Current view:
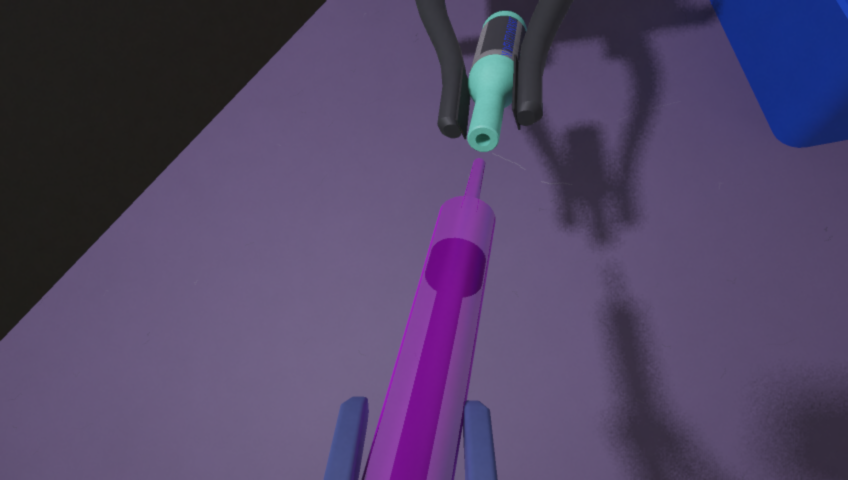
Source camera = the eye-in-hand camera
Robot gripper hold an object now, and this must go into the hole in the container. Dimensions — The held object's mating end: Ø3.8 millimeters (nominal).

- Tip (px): (479, 163)
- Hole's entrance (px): (482, 139)
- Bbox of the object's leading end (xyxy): [473, 158, 485, 167]
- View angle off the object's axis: 36.2°
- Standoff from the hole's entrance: 12 mm
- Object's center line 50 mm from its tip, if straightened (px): (446, 329)
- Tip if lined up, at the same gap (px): (477, 166)
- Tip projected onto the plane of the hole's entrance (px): (484, 136)
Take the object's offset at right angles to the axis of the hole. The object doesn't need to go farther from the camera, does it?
Yes, it does.
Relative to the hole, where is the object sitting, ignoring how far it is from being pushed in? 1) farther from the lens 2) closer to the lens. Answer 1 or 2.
2
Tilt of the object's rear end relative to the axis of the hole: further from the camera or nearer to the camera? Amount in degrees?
Nearer, 2.6°
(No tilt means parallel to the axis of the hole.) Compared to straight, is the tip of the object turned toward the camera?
No
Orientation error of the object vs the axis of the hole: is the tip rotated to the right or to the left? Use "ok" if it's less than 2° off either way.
ok
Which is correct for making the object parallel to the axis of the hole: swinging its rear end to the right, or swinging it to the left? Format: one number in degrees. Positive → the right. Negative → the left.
0.9
